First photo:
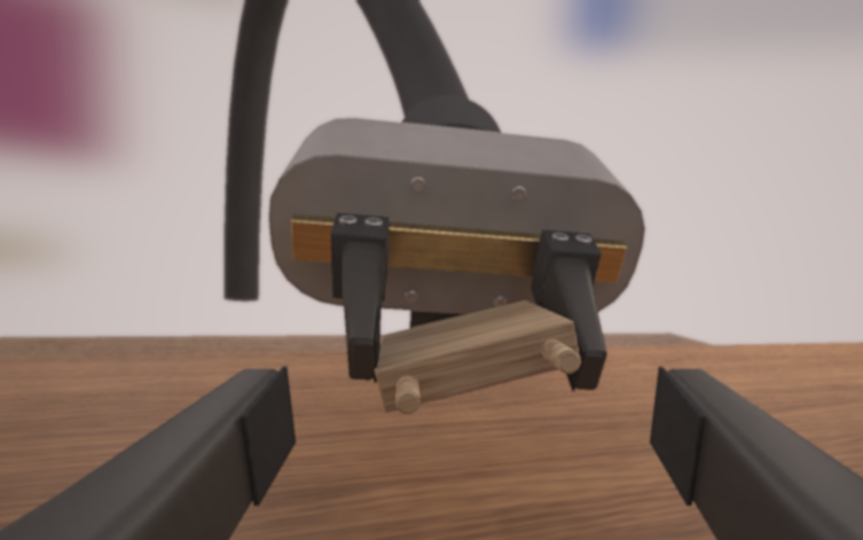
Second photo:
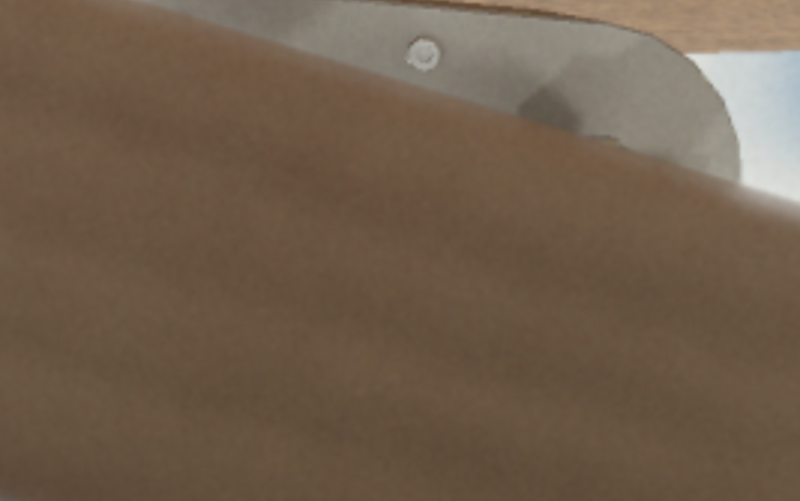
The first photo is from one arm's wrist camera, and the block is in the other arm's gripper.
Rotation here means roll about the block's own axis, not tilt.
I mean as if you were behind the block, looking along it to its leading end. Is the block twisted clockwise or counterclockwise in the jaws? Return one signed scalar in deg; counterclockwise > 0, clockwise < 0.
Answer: -17
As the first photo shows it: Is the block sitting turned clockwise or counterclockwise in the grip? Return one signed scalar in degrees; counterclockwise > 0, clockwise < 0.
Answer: 17
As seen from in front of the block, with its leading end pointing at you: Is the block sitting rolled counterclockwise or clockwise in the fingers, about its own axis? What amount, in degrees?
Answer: Counterclockwise, 17 degrees
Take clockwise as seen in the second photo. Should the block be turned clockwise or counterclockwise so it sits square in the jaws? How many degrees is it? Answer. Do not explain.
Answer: Counterclockwise, 17 degrees
